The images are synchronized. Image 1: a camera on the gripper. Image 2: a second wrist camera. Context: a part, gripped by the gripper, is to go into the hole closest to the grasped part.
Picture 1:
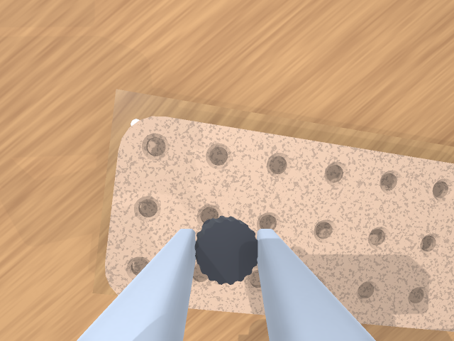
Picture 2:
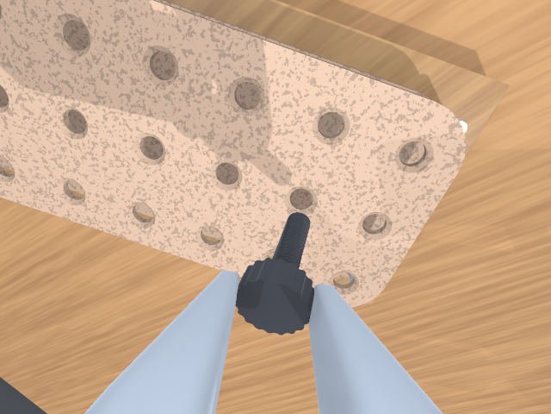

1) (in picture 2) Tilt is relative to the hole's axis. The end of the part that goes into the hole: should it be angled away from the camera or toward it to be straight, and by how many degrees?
Away from the camera, 6°
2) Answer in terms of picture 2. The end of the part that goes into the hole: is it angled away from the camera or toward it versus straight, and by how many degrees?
Toward the camera, 6°
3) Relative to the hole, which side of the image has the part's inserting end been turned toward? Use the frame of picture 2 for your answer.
Right
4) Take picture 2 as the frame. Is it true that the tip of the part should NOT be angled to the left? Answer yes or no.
no
